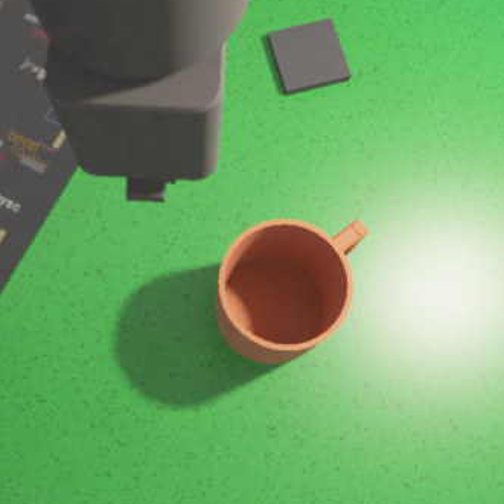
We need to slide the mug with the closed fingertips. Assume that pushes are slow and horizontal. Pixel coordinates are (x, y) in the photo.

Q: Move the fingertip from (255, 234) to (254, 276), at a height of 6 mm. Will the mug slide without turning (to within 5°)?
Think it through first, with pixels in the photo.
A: In the photo, it goes mostly down.
The center of mass is at (282, 293). Projected to the push's height, it's at (277, 301).
The push's line passes left of the center of mass.
Pushing down, left of the center of mass, turns it counterclockwise.
Answer: No.
